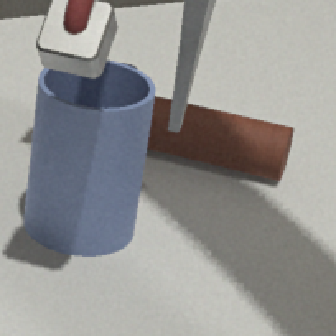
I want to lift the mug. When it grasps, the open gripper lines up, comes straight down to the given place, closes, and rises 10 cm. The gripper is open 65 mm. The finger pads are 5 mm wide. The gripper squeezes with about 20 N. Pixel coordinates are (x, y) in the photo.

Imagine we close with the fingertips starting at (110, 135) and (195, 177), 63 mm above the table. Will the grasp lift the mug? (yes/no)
yes
